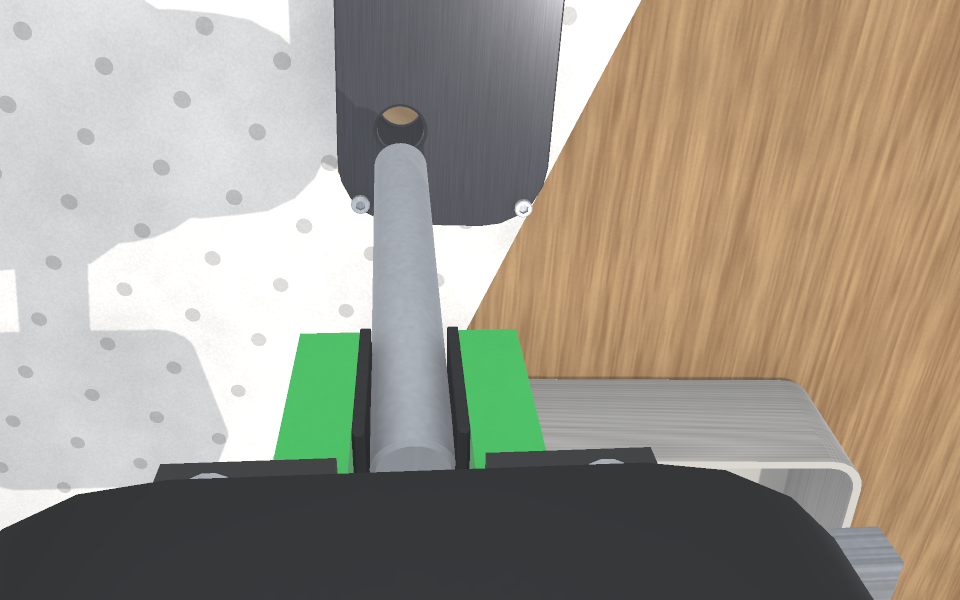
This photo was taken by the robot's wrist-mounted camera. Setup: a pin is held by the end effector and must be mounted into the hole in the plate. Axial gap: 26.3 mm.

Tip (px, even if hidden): [400, 165]
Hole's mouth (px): [400, 130]
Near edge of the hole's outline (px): [400, 107]
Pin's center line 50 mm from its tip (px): [406, 302]
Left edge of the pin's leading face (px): [377, 165]
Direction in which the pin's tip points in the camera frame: [-0.10, -0.58, 0.81]
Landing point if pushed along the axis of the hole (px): [400, 130]
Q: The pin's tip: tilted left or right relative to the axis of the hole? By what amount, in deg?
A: Left, 1 deg
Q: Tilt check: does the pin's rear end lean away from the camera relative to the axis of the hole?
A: Yes
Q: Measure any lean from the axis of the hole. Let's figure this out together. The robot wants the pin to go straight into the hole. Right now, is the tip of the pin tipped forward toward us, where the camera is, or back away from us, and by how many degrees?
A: Forward toward us, 7 degrees.
